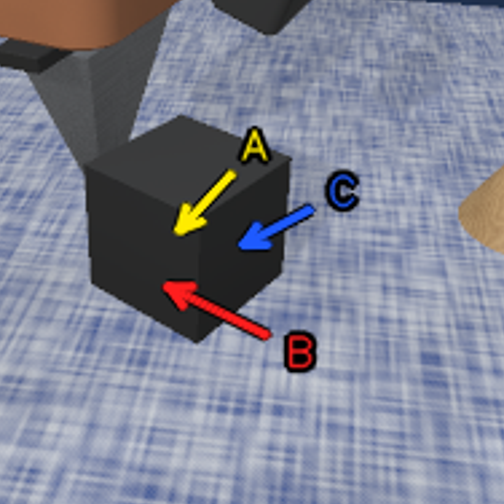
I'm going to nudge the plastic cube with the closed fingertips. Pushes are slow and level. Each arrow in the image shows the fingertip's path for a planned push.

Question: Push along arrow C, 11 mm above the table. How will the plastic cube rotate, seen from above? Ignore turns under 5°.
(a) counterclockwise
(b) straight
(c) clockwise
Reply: c

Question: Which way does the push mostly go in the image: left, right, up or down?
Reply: left
